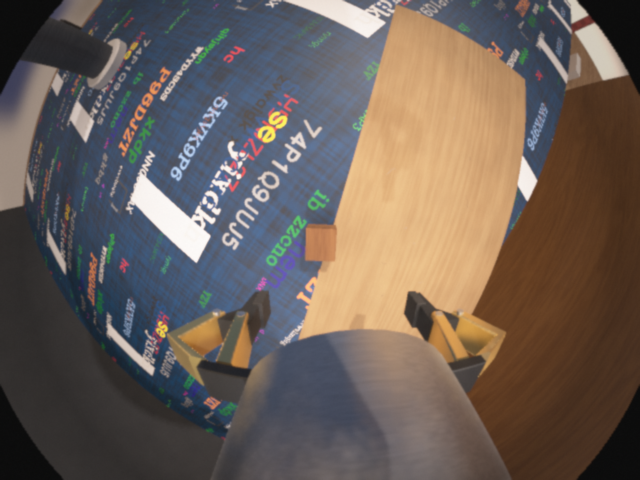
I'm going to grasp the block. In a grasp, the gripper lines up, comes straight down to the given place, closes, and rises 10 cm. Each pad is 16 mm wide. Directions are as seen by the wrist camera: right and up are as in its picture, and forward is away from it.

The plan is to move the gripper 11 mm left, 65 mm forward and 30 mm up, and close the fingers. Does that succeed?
Yes

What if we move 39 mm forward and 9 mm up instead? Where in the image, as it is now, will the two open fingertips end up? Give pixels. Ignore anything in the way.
(280, 279) and (389, 280)

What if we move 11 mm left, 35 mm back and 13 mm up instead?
(235, 295) and (412, 297)
